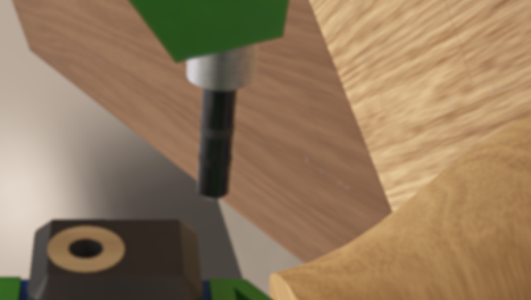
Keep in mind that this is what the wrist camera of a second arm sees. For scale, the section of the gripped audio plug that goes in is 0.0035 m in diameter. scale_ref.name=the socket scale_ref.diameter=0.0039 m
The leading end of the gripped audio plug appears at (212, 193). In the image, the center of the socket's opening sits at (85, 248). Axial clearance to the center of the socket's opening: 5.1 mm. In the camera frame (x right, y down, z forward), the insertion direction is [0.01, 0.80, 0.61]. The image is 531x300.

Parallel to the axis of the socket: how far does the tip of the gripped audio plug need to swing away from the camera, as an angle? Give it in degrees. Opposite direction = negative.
0
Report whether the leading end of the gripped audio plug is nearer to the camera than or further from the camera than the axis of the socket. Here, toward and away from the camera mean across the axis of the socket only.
further
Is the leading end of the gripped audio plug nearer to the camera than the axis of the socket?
no
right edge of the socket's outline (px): (104, 249)
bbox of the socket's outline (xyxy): [67, 238, 103, 259]
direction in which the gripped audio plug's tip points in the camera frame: [0.01, 0.80, 0.61]
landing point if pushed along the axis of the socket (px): (209, 233)
